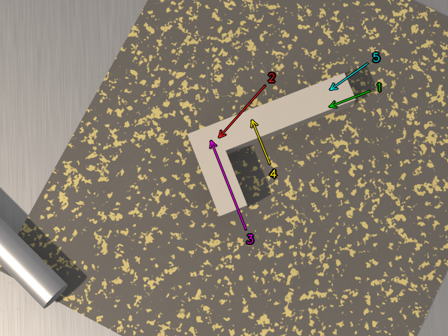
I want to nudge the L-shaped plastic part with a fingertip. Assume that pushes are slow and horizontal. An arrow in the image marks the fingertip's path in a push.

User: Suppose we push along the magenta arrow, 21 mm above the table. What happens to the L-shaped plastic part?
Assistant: It slides, and turns clockwise by about 30° (seen from above).
